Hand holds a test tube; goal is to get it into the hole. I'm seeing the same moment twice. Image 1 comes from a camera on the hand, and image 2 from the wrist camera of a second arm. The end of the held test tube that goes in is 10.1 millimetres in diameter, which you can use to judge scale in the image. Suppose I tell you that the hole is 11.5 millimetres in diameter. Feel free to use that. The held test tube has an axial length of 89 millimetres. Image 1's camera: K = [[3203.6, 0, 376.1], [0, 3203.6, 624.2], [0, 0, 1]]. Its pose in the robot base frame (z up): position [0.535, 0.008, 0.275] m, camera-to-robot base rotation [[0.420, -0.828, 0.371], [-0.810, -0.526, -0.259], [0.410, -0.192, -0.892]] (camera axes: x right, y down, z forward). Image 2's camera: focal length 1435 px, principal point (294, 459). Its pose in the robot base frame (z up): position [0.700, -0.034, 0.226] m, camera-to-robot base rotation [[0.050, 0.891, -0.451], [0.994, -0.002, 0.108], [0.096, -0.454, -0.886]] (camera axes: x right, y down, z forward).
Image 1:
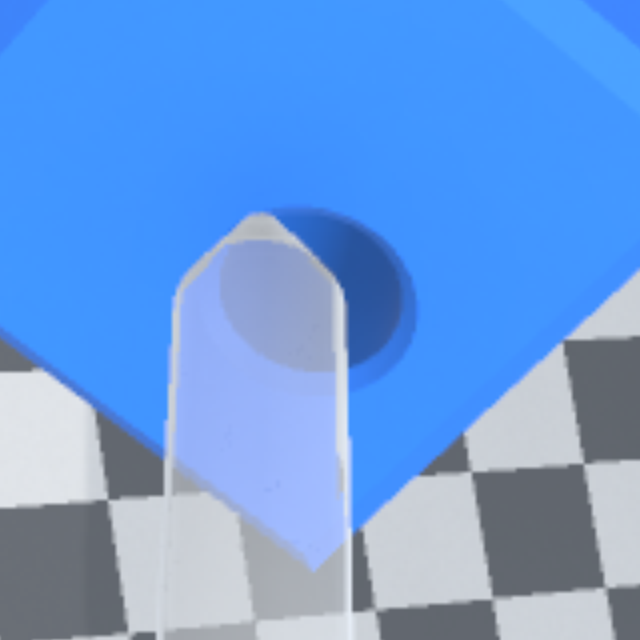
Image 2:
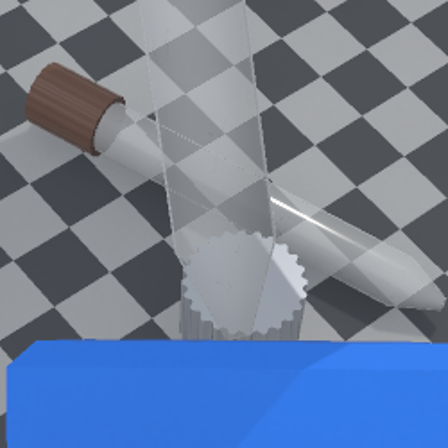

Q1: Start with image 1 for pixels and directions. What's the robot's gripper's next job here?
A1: Swing the test tube's tail end 9.2 degrees to the left, pivoting on its tip. Shift the test tube 0.41 cm to the right and 0.42 cm further from the camera. Then slide it straight in.
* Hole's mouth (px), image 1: (307, 303)
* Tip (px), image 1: (260, 230)
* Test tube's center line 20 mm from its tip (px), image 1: (257, 421)
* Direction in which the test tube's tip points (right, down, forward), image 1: [-0.02, -0.63, 0.78]
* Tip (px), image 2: (238, 337)
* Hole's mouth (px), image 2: (185, 340)
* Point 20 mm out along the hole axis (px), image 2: (185, 140)
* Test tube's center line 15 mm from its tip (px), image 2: (217, 186)
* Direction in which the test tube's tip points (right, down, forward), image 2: [0.13, 0.98, 0.17]
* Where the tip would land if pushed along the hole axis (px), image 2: (238, 340)
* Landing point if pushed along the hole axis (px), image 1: (261, 227)

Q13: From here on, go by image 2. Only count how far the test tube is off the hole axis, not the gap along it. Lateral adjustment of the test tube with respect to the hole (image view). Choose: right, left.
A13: Left

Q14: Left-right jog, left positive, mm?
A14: 5.3 mm
